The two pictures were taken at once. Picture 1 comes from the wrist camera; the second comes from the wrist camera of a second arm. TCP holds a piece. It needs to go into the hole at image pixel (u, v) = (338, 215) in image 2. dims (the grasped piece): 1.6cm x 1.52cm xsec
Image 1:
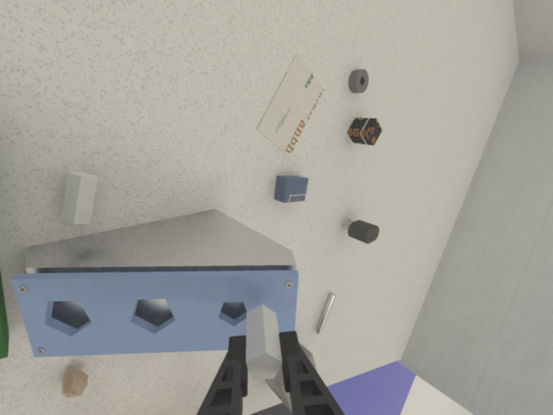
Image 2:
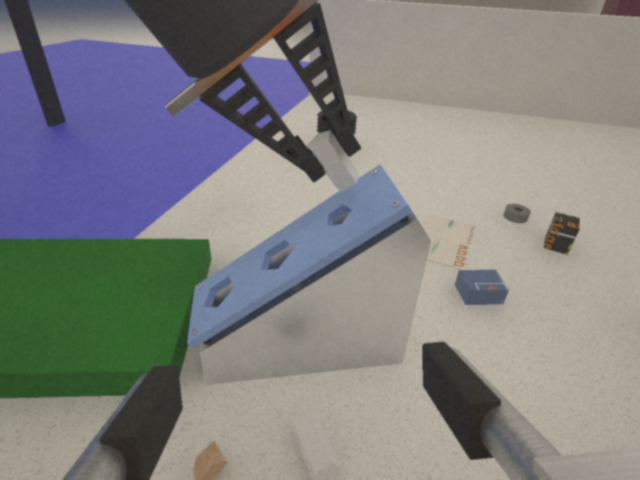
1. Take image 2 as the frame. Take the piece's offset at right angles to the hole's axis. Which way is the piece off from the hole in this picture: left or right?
right
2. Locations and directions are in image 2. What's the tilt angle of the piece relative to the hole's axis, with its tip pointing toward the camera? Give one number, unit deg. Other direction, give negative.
-1
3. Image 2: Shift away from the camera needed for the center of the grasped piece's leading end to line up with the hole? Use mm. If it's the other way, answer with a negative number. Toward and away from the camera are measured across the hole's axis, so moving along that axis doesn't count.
-4.8
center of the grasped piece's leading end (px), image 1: (260, 317)
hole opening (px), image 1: (233, 313)
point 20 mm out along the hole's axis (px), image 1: (231, 339)
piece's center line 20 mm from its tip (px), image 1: (262, 346)
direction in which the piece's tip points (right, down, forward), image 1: [-0.09, -0.33, 0.94]
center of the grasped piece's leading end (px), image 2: (347, 181)
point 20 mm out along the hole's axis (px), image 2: (319, 191)
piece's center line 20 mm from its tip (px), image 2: (329, 155)
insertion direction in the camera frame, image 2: [0.54, 0.64, 0.55]
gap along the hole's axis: 11.9 mm
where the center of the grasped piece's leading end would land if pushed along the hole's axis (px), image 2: (357, 196)
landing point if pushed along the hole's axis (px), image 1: (260, 302)
